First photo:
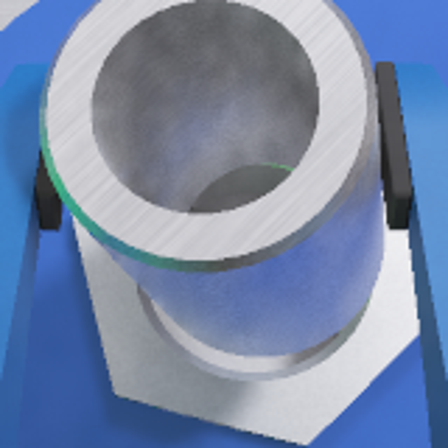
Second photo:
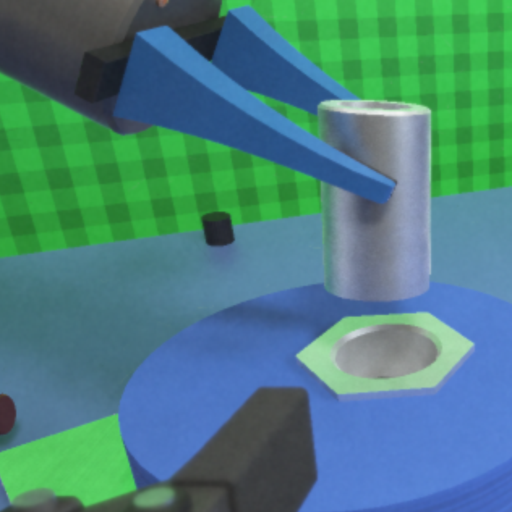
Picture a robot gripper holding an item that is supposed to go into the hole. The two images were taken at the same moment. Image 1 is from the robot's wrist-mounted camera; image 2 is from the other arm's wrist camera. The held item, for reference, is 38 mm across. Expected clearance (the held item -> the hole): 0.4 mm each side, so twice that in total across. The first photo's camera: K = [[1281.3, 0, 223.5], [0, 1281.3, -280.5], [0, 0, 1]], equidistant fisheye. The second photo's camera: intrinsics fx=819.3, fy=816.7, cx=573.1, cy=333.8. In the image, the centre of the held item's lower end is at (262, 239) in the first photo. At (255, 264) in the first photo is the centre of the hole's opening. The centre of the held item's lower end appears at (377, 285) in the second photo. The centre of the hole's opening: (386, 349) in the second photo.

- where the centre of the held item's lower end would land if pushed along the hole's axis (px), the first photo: (253, 272)
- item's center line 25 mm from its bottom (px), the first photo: (244, 198)
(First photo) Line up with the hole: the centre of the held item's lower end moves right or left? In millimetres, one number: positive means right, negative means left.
0.3
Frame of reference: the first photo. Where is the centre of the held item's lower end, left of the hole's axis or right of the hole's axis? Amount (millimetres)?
left, 0.3 mm
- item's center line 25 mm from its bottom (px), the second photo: (376, 219)
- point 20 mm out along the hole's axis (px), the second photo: (382, 303)
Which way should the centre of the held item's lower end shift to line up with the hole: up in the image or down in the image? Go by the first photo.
up
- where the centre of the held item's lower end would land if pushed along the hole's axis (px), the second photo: (383, 349)
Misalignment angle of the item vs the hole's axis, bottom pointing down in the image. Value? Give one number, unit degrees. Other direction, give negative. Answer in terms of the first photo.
1
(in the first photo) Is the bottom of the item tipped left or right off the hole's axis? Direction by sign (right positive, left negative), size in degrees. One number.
9
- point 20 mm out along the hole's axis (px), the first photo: (261, 241)
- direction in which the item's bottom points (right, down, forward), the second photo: [-0.07, 0.94, 0.35]
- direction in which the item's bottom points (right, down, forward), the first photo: [0.13, 0.60, 0.79]
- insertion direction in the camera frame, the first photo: [-0.03, 0.58, 0.81]
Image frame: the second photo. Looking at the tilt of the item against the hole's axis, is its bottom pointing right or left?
left
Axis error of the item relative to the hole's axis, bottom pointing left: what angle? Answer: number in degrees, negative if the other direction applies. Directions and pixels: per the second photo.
4
